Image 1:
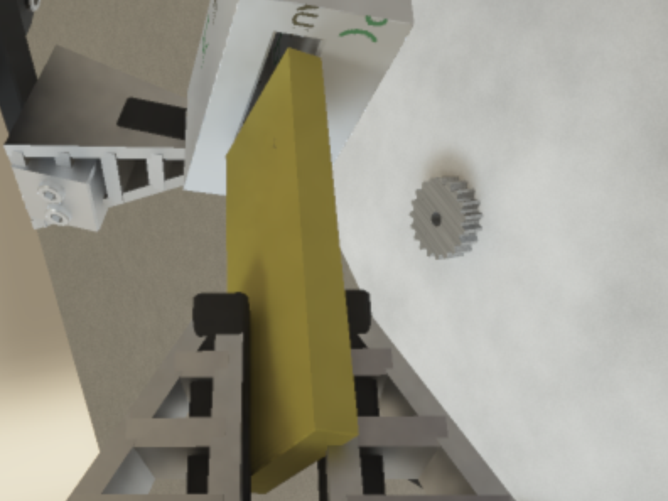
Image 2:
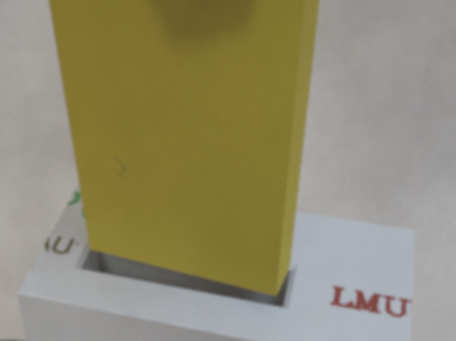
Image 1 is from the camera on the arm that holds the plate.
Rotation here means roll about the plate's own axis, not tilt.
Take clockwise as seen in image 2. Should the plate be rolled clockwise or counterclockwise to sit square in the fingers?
counterclockwise
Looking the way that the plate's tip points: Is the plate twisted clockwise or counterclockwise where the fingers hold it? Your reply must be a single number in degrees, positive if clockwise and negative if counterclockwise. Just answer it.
26
